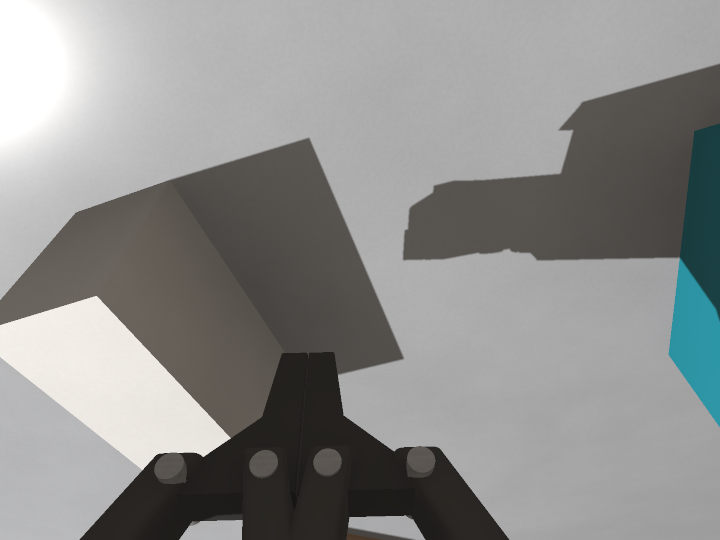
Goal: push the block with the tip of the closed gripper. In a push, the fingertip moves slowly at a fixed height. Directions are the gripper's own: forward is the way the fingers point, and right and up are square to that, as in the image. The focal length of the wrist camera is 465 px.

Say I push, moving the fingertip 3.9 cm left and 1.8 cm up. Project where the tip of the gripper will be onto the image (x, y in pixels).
(97, 311)

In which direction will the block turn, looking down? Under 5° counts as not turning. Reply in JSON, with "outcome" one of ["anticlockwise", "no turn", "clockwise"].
{"outcome": "anticlockwise"}

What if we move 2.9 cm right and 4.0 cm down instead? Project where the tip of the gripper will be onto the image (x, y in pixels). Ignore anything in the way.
(427, 462)

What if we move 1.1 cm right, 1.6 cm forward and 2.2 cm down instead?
(358, 373)

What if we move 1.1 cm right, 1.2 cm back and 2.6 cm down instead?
(361, 481)
